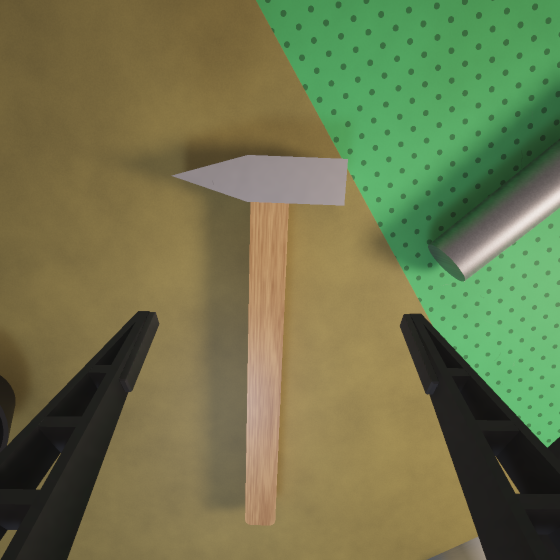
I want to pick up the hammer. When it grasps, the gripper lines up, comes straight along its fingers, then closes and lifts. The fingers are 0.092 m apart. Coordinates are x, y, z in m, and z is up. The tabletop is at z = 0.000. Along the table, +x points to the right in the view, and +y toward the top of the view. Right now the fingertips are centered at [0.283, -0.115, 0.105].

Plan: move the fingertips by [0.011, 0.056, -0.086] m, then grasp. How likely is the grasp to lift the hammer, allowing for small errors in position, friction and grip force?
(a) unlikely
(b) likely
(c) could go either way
a

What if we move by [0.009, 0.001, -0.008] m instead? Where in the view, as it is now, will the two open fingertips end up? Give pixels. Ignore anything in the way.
[188, 307] and [418, 309]

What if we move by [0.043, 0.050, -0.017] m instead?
[272, 182] and [506, 184]

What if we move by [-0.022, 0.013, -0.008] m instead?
[107, 279] and [341, 281]

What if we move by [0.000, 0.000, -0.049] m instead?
[192, 285] and [367, 287]
